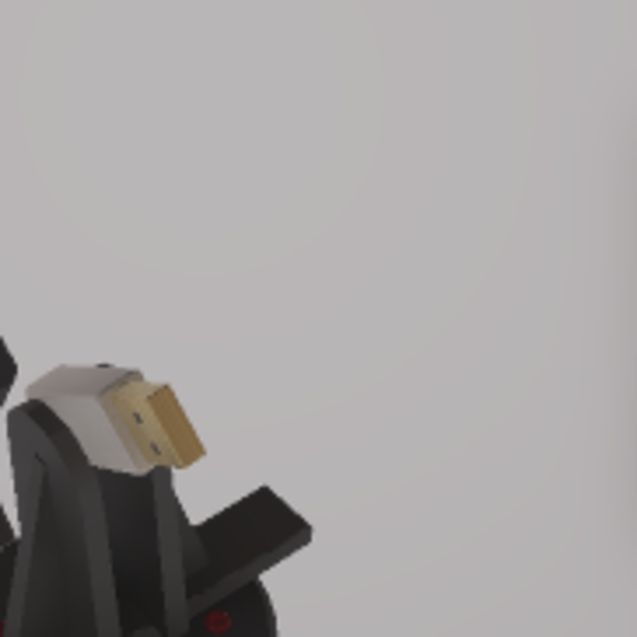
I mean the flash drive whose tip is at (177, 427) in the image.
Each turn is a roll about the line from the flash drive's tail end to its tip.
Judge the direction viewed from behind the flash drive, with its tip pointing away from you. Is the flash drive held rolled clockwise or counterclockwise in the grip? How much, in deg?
6° clockwise

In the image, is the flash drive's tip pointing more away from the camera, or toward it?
Toward

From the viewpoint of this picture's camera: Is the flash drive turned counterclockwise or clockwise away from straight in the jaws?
Counterclockwise
